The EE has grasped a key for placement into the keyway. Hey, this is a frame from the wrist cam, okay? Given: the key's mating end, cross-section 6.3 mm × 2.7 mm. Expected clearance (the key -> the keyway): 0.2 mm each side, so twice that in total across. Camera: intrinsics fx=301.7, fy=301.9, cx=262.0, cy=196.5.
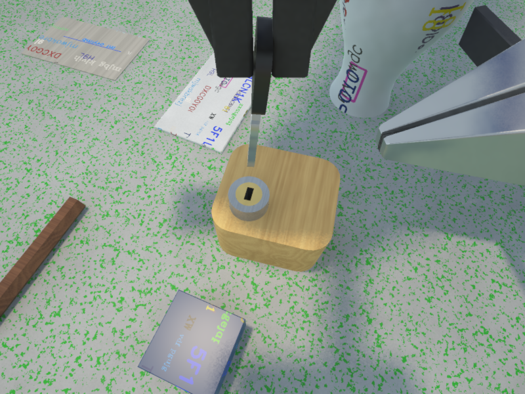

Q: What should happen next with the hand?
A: Swing the key's tail end 3.5° left, pivoting on its tip. Twist it 13.5° clockwise, as seen from its tail end. Shift the key 0.7 mm left. Then push it straight in.

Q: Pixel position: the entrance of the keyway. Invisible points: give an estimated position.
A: (248, 193)

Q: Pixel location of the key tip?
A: (250, 164)

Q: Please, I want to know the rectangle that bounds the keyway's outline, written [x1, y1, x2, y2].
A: [243, 187, 254, 200]

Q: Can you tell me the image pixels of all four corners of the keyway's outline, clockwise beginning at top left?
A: (247, 187), (254, 188), (250, 200), (243, 199)

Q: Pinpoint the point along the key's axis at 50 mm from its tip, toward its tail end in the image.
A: (263, 45)

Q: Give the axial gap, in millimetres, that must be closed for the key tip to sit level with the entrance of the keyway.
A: 23.5 mm

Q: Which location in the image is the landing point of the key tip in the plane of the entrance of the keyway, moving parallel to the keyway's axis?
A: (250, 194)

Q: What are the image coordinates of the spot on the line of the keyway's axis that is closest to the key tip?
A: (248, 164)

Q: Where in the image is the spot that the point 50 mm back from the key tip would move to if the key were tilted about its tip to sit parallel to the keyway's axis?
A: (250, 46)
